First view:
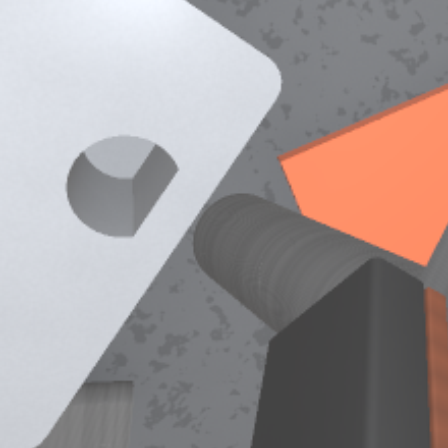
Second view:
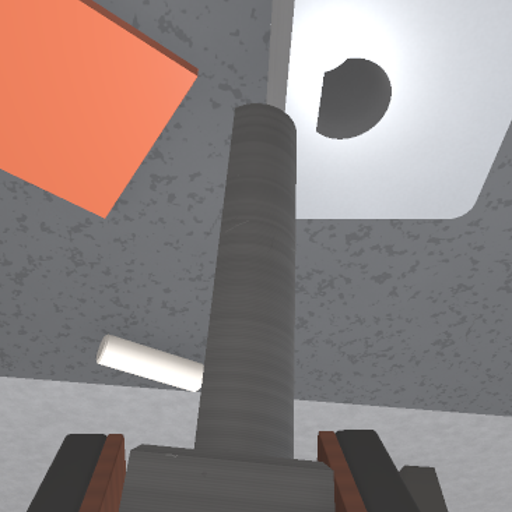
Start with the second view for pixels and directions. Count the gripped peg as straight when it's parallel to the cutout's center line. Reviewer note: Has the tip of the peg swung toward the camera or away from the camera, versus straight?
The tip has swung 10.8° toward the camera.
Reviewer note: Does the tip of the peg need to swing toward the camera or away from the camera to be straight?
The tip needs to swing 10.8° away from the camera.
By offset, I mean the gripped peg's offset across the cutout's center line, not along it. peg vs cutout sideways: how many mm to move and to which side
19.3 mm, right
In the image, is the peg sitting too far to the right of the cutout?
No
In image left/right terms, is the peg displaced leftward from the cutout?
Yes
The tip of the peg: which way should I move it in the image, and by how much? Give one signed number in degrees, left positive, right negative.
8.7°
